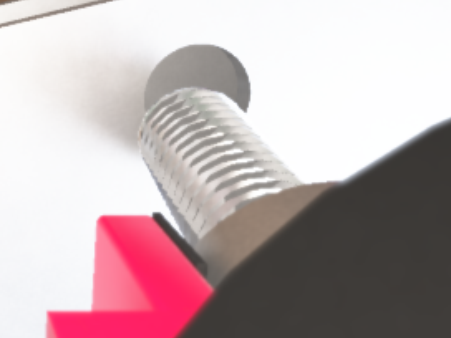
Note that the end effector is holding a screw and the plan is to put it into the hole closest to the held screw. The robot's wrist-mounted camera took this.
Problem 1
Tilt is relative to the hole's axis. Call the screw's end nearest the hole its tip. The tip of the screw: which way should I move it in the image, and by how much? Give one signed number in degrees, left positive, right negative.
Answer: 2°
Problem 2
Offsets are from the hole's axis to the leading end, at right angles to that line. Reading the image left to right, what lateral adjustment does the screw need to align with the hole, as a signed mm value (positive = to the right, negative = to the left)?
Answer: +2.8 mm
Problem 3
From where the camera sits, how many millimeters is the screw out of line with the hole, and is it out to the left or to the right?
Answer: 2.8 mm, to the left
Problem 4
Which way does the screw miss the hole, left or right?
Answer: left
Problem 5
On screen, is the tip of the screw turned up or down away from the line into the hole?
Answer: up
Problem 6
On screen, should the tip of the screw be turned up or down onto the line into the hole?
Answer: down
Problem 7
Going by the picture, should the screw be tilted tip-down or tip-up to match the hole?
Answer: tip-down
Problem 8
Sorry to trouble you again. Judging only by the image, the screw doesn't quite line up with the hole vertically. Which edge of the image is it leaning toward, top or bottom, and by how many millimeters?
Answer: Bottom, 6.2 mm
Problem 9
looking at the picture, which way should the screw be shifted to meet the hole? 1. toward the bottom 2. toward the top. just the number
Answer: 2
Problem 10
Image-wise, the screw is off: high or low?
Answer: Low
